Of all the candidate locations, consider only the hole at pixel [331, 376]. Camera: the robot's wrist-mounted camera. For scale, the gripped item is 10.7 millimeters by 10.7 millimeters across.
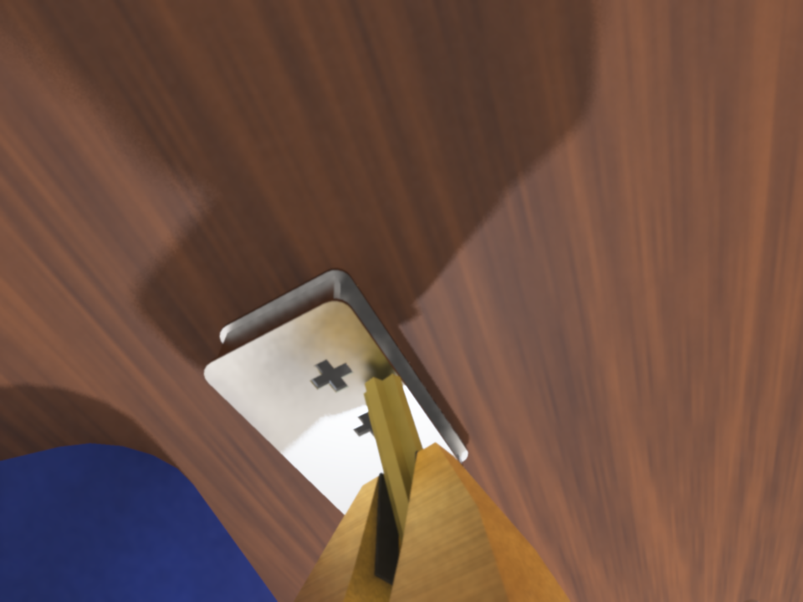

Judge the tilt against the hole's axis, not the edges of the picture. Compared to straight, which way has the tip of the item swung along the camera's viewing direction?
Toward the camera

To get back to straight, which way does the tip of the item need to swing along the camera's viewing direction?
Away from the camera

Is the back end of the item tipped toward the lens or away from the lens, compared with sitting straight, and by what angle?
Away from the lens, 18°

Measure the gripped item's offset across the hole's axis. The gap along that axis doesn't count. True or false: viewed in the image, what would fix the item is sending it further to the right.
False

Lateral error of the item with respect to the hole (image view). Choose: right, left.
Right

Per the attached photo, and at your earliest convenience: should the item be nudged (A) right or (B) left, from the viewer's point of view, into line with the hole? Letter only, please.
B

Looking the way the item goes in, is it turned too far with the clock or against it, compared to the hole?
Against it

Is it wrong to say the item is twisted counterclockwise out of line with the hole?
No

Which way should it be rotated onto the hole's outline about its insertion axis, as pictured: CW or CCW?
CW

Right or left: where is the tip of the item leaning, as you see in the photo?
left

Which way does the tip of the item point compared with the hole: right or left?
Left

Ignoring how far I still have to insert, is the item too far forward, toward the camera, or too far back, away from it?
It's too far back.

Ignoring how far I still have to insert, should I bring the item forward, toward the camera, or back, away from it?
I should bring it forward.

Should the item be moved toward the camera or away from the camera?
toward the camera
